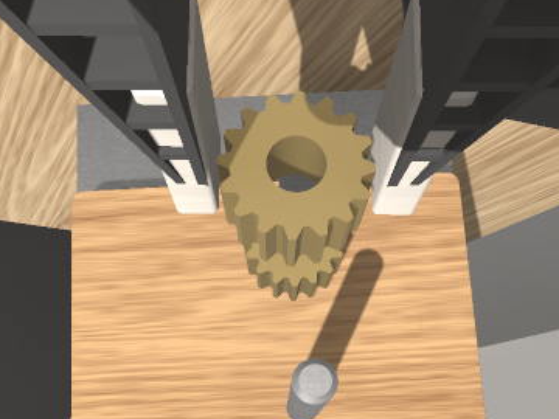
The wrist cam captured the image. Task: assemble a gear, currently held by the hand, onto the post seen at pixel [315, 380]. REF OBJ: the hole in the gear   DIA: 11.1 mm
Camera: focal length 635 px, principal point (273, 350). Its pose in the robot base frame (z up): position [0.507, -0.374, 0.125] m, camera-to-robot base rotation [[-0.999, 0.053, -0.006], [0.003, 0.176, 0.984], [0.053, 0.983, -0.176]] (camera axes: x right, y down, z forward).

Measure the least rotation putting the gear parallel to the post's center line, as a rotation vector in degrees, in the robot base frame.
[0, 0, 0]
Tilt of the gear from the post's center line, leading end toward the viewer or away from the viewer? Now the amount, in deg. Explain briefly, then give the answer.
If it were straight, the gear would be seen about 24° from end-on
It's seen about 24° from end-on
Its back end leans 24 - 24 = 0°
Answer: 0°
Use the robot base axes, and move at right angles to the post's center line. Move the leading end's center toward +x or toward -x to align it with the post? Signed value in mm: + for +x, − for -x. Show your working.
Move to the right ≈ 10.1 mm, along [-0.98, 0.00, 0.22]
Move away from the viewer ≈ -36.6 mm, along [-0.22, 0.00, -0.98]
x: 10.1 × -0.98 + -36.6 × -0.22 = -1.8 mm
Answer: -1.8
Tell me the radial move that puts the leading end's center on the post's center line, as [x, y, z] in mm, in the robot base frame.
[-2.0, 0.0, 37.9]
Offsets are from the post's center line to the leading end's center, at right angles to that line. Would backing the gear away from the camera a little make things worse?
Yes
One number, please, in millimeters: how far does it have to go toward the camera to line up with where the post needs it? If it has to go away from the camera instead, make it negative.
+36.6 mm
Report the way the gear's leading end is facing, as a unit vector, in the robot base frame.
[0.00, 1.00, 0.00]
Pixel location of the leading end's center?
(293, 199)
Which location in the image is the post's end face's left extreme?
(298, 377)
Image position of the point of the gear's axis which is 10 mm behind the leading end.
(295, 177)
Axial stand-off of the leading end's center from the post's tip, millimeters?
Can't tell exactly from nearly end-on: probably 0 to 6 mm. A look from the side would settle it.
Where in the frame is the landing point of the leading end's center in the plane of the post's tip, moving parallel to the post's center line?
(293, 199)
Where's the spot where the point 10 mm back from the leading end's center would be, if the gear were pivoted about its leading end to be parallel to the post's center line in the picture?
(295, 177)
